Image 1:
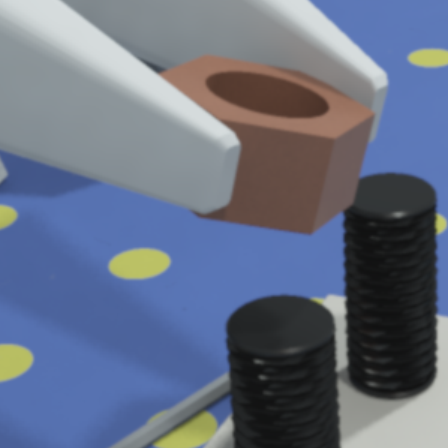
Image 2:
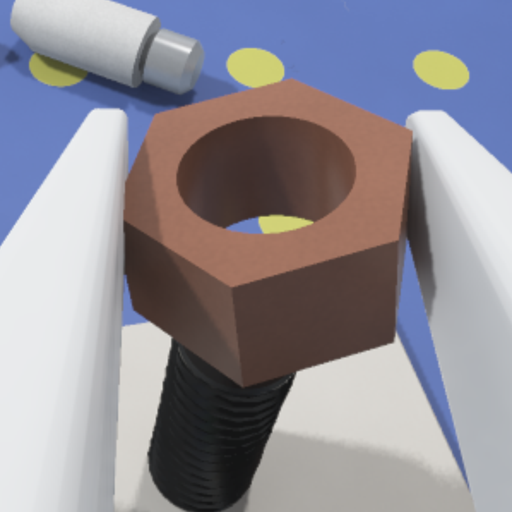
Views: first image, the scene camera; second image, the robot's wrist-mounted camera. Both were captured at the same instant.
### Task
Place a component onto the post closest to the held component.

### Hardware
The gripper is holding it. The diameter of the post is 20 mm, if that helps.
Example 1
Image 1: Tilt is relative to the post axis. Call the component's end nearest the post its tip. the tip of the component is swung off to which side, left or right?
left
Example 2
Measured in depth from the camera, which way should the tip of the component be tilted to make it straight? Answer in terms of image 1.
Away from the camera
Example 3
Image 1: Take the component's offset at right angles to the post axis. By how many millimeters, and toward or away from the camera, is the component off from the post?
3.9 mm away from the camera.
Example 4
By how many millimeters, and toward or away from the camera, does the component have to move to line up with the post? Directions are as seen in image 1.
3.9 mm toward the camera.
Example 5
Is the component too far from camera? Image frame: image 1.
Yes
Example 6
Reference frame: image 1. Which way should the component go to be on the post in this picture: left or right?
right
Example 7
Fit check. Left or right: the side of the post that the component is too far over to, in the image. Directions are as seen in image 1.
Left
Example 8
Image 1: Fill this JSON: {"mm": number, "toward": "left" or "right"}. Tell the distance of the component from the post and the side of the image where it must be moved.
{"mm": 4.2, "toward": "right"}
